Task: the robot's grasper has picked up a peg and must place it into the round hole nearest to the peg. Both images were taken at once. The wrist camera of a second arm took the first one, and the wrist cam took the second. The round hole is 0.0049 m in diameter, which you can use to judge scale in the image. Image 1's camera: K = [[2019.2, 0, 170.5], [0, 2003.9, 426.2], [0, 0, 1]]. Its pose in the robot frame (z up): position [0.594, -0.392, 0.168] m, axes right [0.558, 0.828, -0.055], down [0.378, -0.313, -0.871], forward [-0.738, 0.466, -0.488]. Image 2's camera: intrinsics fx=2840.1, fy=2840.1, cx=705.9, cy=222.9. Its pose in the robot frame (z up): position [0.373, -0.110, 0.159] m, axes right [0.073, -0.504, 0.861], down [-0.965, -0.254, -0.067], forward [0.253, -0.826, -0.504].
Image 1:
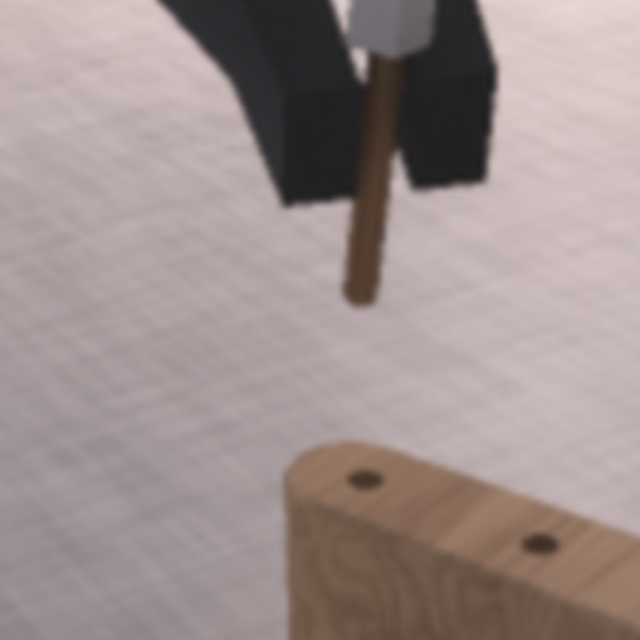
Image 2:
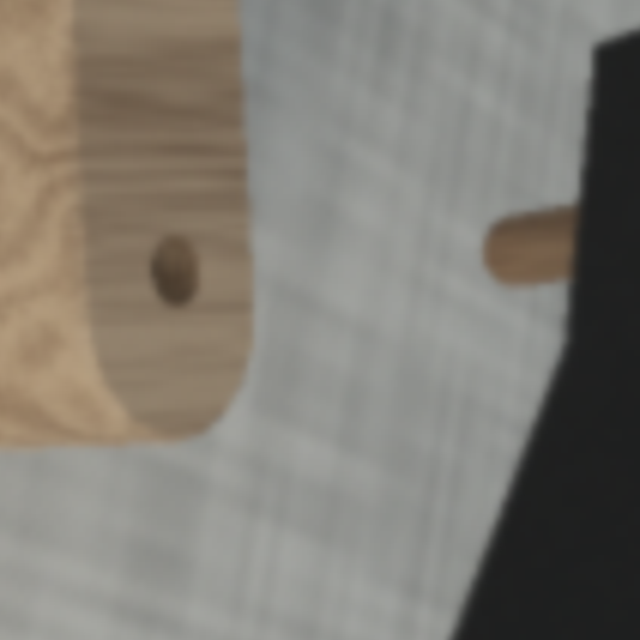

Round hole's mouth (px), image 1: (365, 480)
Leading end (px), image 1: (358, 306)
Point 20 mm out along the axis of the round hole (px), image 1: (364, 345)
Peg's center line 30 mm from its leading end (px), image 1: (383, 77)
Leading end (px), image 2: (490, 255)
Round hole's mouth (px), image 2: (176, 270)
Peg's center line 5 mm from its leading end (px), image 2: (552, 245)
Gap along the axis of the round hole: 25.4 mm
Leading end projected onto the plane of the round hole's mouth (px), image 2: (179, 279)
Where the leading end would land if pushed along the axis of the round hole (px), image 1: (360, 479)
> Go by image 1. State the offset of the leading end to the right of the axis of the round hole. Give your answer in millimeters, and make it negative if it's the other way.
-0.7
